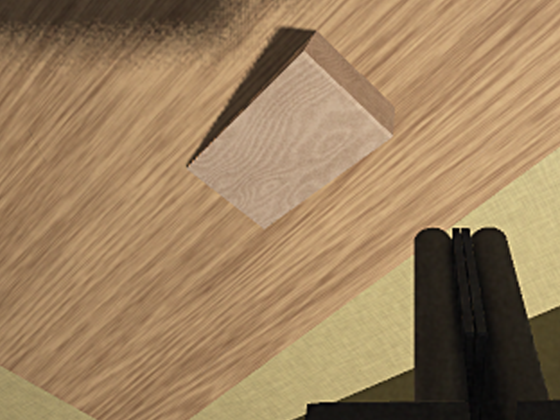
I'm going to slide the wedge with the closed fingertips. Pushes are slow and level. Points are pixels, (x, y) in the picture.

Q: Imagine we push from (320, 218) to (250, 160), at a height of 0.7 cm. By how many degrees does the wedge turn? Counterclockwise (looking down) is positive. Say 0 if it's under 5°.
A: -37
